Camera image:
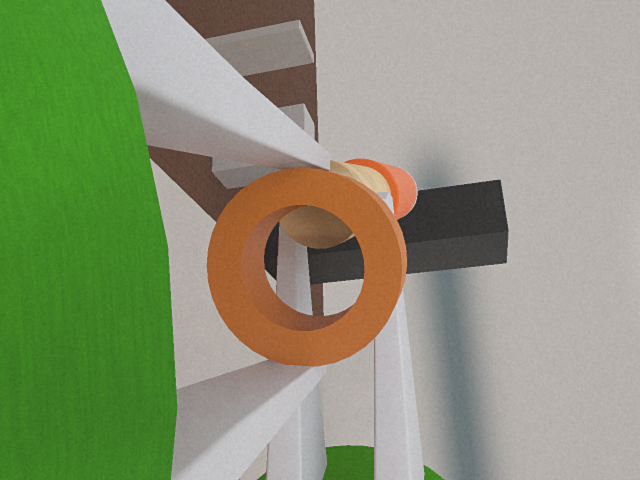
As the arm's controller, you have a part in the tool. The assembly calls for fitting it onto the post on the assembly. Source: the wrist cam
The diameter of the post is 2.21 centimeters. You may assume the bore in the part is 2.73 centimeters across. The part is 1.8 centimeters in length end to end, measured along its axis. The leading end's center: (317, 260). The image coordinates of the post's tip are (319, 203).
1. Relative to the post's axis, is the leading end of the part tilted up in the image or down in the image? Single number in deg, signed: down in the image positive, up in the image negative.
2
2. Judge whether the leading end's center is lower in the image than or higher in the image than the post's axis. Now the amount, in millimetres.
13.6 mm lower
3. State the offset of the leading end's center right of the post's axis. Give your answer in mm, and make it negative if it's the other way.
0.3
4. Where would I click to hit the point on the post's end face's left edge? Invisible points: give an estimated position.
(275, 203)
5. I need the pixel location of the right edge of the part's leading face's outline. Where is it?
(406, 262)
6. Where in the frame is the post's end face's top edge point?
(318, 158)
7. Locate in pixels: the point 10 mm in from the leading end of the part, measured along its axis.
(309, 264)
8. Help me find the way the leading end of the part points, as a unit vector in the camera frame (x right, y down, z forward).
[0.19, -0.06, 0.98]
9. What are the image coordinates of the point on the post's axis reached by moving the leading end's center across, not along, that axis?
(316, 204)
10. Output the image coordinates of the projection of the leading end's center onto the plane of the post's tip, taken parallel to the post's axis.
(320, 259)
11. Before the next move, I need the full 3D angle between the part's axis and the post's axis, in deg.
2
